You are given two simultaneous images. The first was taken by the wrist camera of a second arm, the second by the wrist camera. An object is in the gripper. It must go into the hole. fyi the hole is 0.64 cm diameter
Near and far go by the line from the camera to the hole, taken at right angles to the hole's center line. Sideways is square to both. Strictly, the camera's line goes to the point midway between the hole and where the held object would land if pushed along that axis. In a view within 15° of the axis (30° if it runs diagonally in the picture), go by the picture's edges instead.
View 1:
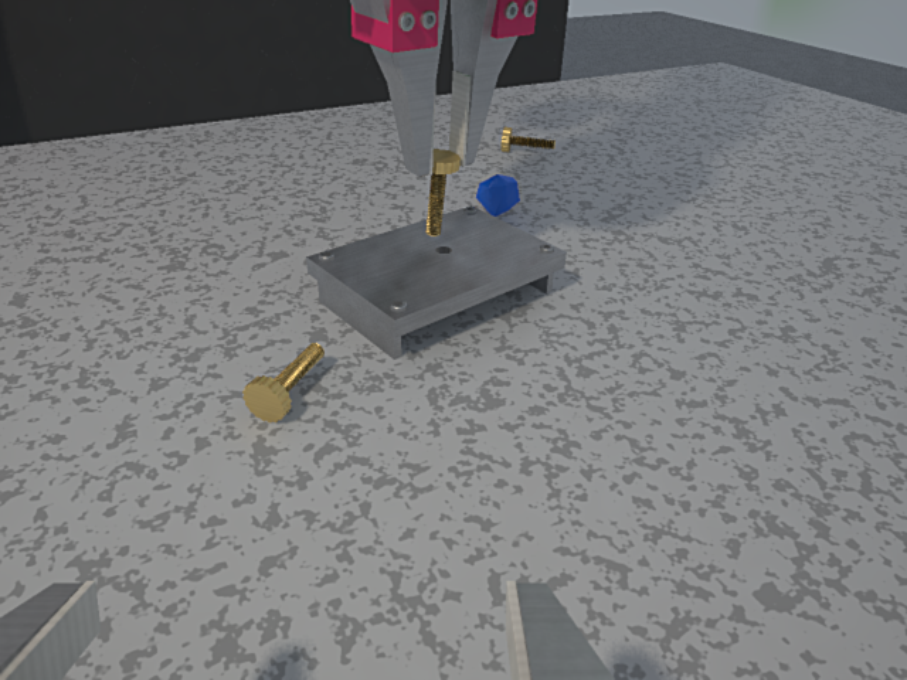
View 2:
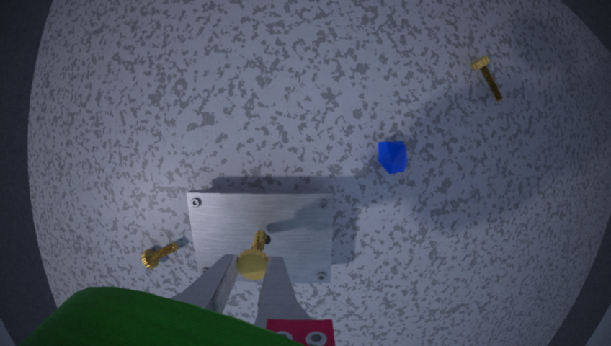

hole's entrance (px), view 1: (444, 250)
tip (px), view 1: (433, 233)
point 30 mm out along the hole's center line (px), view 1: (445, 175)
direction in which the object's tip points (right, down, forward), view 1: [-0.10, 0.82, 0.57]
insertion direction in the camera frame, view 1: [-0.03, 0.83, 0.55]
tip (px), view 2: (261, 234)
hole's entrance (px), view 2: (265, 239)
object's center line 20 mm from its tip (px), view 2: (256, 254)
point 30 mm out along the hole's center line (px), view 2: (255, 266)
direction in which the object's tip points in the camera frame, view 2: [-0.04, -0.24, 0.97]
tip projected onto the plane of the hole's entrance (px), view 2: (262, 230)
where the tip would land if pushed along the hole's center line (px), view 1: (433, 246)
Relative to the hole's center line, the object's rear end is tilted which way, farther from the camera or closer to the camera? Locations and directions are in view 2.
farther
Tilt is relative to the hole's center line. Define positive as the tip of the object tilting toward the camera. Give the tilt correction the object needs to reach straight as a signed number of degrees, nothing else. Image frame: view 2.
-2.3
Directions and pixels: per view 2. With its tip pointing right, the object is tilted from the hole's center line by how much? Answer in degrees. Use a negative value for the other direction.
-3.7
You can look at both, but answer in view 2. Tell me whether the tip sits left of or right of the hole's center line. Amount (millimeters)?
3.1 mm left
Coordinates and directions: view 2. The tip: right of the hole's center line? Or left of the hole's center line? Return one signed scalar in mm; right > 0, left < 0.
-3.1
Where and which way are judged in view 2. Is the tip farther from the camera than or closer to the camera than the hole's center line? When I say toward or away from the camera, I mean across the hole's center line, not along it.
closer
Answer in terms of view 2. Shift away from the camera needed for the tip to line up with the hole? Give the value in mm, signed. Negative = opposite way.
4.4
